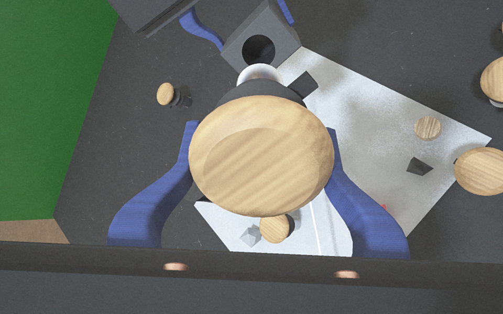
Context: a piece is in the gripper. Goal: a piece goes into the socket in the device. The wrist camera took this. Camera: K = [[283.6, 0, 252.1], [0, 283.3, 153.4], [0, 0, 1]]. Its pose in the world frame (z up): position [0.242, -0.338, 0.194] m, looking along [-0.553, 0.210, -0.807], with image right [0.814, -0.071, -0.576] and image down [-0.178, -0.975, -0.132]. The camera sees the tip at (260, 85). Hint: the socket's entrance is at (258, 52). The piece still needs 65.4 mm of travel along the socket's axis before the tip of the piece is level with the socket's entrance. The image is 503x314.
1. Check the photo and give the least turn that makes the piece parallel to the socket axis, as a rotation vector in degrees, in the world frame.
[0, 0, 0]

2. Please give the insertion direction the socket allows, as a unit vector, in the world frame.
[-0.32, 0.75, -0.58]

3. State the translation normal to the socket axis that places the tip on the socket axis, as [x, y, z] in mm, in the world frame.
[-3.0, -3.4, -2.7]

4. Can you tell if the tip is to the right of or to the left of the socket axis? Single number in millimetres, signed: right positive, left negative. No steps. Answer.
0.8

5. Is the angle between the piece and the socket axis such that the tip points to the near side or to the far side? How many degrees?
0°

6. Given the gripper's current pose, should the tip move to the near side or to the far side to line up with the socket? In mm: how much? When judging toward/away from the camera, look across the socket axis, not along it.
5.2 mm to the far side

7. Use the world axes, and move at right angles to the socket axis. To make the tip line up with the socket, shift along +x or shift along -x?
-x

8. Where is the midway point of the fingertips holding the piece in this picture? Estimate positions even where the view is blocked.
(260, 129)

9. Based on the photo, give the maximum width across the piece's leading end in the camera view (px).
44

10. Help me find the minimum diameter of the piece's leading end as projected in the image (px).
42

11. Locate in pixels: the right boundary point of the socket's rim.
(275, 51)

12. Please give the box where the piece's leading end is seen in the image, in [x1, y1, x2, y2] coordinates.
[238, 63, 282, 105]

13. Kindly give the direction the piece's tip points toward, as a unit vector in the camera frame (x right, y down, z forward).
[0.02, -0.59, 0.80]

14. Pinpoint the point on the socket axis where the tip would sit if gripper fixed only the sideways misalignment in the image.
(258, 96)

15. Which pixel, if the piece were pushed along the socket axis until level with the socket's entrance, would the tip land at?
(259, 43)
